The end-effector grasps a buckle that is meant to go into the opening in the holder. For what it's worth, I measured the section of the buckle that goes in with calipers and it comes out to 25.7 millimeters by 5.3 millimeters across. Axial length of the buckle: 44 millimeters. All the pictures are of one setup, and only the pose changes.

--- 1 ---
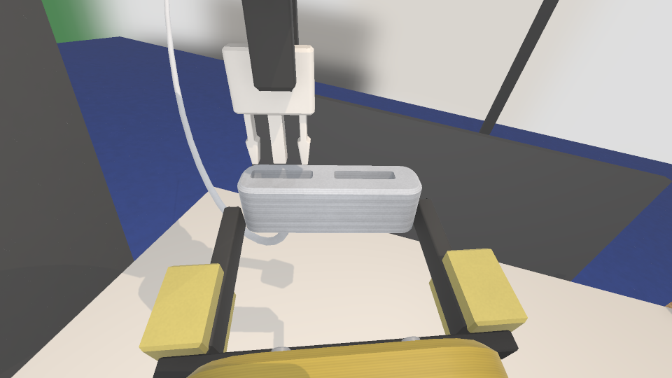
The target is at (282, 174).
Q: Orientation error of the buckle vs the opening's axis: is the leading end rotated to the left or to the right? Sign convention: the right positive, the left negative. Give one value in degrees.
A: 0.0

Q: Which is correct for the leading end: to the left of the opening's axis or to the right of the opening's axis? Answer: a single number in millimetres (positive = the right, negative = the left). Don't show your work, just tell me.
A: 0.0

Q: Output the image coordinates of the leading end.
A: (280, 161)

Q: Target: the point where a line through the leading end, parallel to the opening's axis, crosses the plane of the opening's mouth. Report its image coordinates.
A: (282, 174)

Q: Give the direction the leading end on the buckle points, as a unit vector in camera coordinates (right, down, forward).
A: [-0.02, 0.81, 0.59]

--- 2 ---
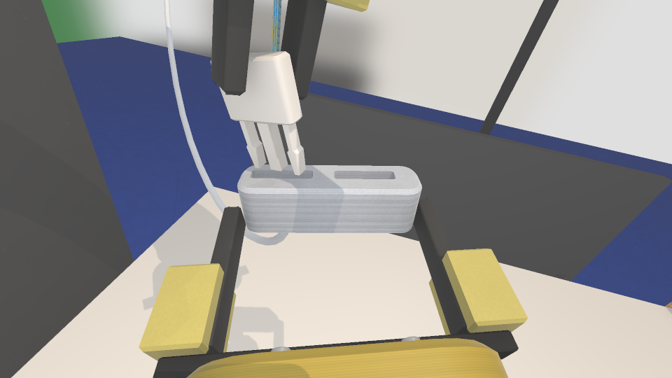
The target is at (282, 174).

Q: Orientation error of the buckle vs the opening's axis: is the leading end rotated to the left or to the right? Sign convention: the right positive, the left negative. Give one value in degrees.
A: +8.4

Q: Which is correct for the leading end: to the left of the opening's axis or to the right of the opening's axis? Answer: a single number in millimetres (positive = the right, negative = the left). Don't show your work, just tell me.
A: -0.7

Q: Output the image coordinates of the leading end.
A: (279, 168)

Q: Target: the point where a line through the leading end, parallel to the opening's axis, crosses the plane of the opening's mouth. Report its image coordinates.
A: (280, 177)

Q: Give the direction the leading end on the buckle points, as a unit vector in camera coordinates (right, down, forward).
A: [0.12, 0.80, 0.59]

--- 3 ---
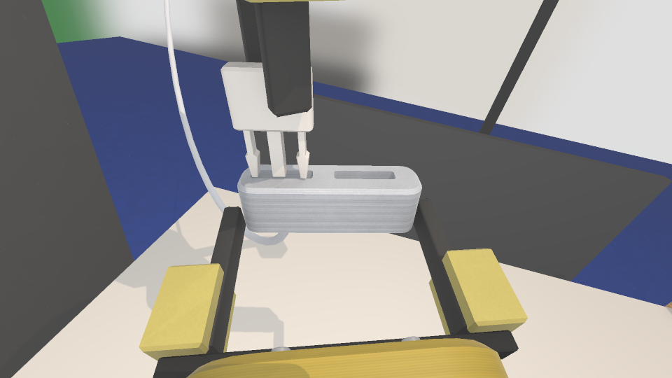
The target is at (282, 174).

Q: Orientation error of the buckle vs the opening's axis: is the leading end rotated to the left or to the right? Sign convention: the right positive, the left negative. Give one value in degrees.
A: +0.5

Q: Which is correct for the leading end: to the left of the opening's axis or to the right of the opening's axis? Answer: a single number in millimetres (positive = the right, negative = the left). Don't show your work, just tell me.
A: -0.8

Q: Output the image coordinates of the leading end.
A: (280, 174)

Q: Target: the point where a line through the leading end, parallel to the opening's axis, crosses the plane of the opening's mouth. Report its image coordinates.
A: (280, 176)

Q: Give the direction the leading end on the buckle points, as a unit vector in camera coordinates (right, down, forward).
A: [-0.02, 0.78, 0.62]

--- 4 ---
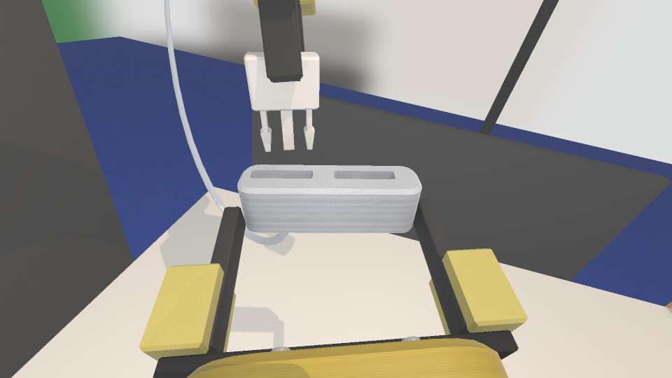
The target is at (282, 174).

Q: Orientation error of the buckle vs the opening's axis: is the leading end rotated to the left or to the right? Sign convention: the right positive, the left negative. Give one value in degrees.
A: -0.4

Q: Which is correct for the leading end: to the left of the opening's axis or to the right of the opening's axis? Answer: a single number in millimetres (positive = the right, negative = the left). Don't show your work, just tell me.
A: +4.3

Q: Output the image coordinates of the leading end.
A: (289, 147)

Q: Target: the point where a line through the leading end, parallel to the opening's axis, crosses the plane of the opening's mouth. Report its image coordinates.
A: (289, 148)

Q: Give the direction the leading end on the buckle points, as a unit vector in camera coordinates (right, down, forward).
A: [-0.05, 0.75, 0.66]

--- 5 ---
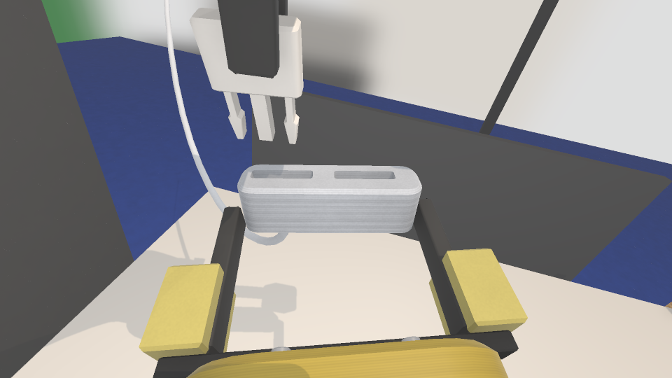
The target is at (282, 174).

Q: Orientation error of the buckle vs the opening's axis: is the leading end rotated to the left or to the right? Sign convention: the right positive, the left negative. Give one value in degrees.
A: +2.0

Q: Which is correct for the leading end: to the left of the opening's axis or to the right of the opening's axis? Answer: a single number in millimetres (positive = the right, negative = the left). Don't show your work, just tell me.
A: -4.1

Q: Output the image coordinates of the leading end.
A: (267, 136)

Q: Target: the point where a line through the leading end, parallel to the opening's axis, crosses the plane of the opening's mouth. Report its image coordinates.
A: (272, 174)

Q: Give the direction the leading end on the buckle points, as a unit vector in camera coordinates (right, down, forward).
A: [-0.06, 0.59, 0.80]

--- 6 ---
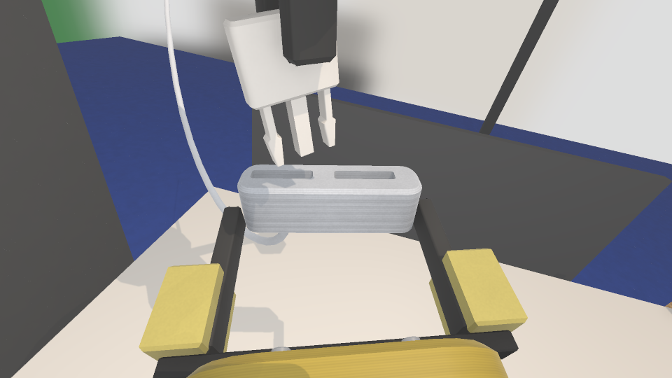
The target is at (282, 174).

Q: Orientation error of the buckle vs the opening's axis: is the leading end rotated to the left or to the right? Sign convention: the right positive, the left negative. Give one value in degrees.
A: +6.2

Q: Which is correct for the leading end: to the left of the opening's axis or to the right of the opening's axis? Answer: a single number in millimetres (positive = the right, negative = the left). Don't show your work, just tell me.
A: +9.4

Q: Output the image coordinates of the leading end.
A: (304, 152)

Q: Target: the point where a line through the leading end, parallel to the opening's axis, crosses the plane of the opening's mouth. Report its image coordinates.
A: (306, 191)

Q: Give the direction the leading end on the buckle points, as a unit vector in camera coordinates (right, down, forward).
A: [0.07, 0.75, 0.66]
